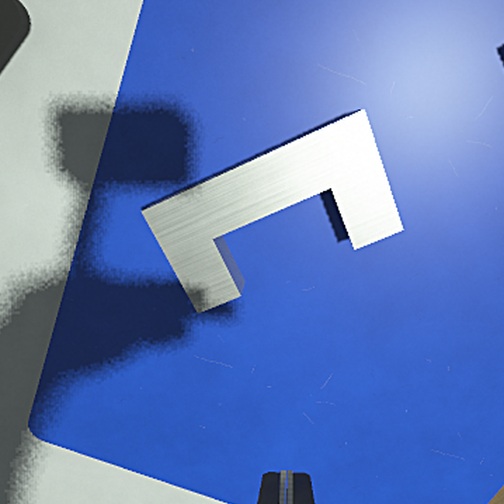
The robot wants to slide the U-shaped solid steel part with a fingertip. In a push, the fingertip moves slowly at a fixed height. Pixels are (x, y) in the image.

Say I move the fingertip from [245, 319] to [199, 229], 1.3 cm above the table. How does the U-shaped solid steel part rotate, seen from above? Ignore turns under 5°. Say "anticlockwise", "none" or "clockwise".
clockwise
